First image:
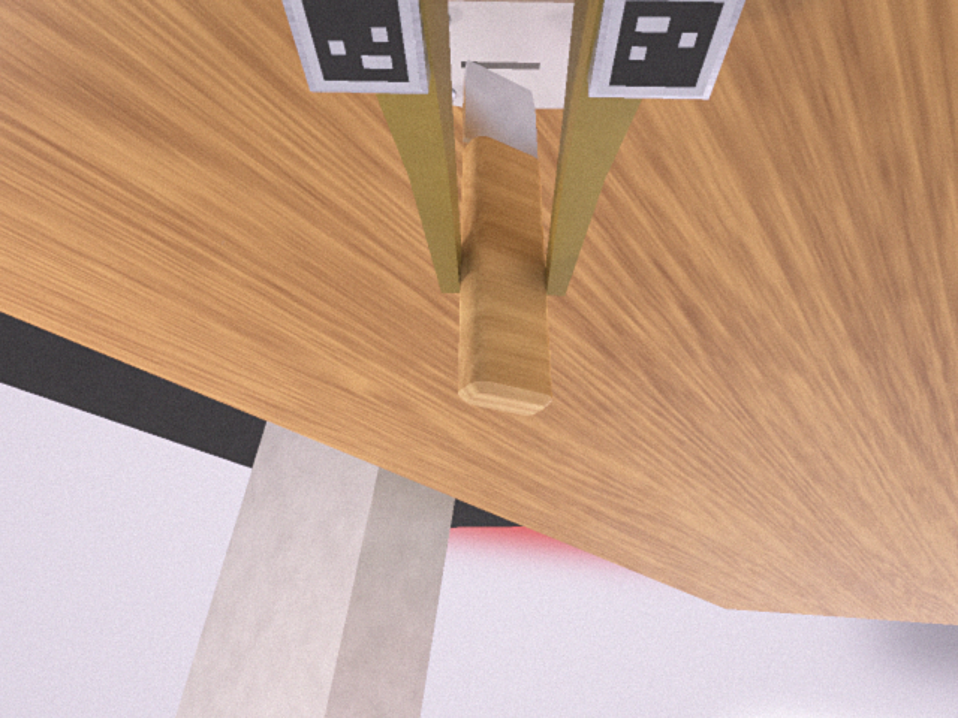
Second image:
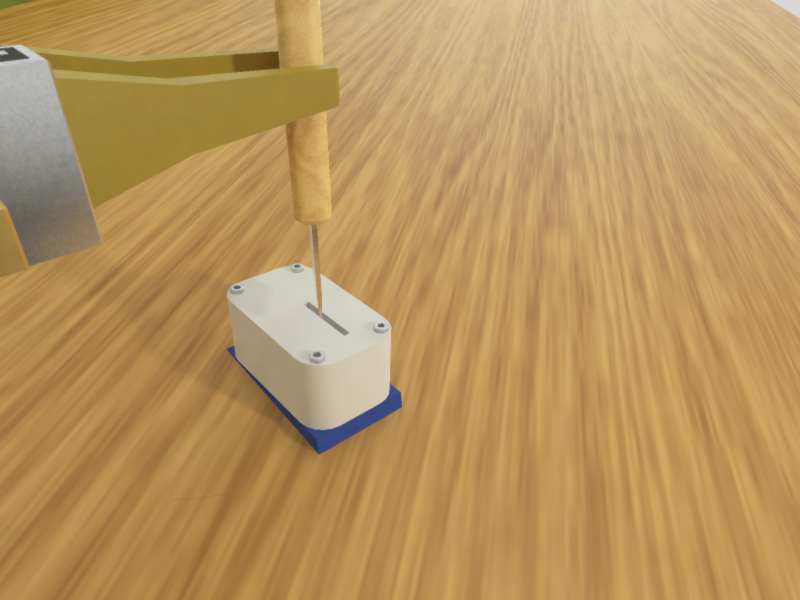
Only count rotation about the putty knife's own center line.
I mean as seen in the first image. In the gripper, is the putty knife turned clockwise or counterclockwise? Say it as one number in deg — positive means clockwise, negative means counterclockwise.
30
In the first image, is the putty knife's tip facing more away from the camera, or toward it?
Away
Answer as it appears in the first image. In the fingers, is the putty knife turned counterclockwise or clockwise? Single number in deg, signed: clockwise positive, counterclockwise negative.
30
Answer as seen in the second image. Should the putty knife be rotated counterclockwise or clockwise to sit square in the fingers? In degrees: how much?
Counterclockwise, 30 deg
